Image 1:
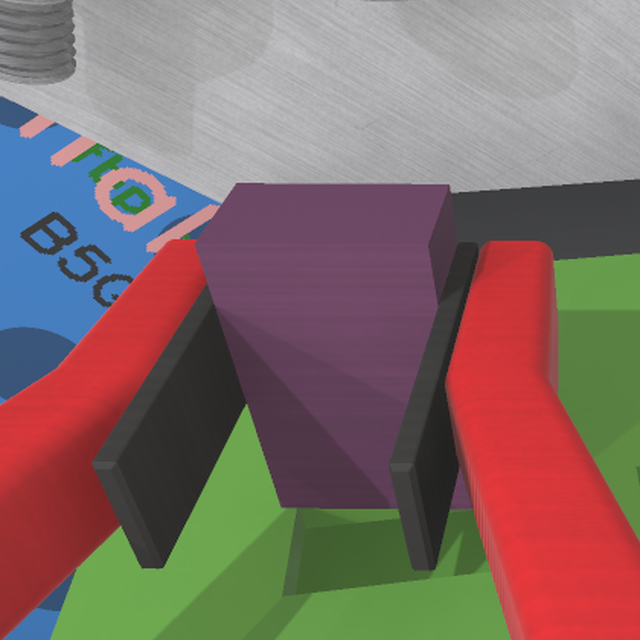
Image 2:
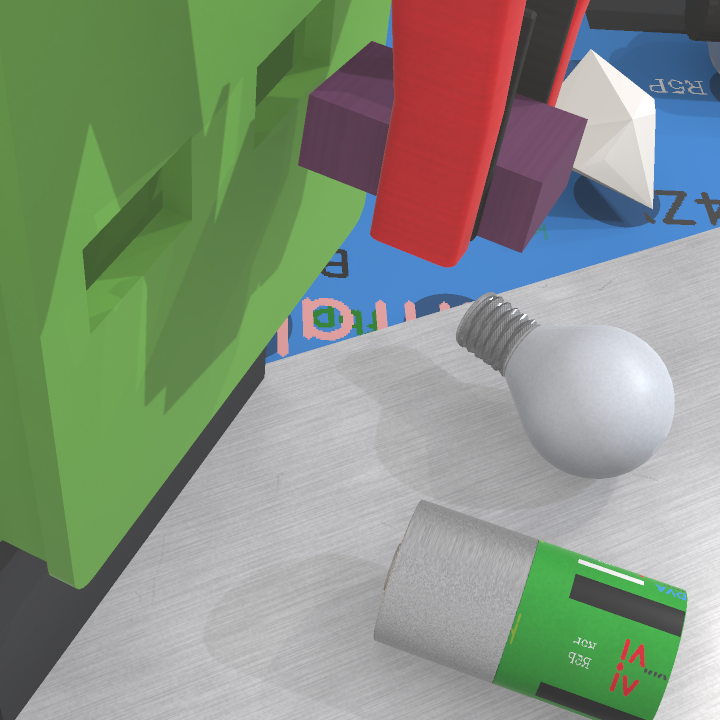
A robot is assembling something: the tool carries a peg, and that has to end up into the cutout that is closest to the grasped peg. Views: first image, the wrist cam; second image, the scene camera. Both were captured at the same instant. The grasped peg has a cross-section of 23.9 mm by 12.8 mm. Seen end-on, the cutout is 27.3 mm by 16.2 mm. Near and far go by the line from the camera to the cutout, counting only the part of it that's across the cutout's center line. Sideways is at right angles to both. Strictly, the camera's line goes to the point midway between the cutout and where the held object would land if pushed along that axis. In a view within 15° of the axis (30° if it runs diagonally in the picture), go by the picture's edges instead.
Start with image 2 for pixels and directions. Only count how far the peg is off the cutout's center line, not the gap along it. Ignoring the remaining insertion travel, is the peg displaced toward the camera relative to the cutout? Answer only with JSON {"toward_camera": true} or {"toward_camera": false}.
{"toward_camera": false}
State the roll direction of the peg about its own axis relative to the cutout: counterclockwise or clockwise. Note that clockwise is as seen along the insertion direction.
Clockwise
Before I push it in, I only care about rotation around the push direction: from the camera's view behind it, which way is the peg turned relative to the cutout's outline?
Clockwise
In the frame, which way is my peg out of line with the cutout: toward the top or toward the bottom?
bottom
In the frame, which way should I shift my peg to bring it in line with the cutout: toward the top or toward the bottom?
top
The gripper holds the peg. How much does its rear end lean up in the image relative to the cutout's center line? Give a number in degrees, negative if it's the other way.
0
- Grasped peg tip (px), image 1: (387, 472)
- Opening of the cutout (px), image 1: (396, 535)
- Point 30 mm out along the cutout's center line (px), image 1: (354, 356)
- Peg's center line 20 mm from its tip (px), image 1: (359, 351)
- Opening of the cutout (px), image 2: (295, 66)
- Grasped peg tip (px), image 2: (335, 101)
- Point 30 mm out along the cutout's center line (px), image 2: (463, 129)
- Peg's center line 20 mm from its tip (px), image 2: (446, 143)
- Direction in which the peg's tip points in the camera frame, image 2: [-0.90, -0.38, 0.22]
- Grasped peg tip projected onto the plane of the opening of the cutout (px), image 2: (294, 86)
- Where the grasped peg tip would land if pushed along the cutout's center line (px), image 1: (396, 513)
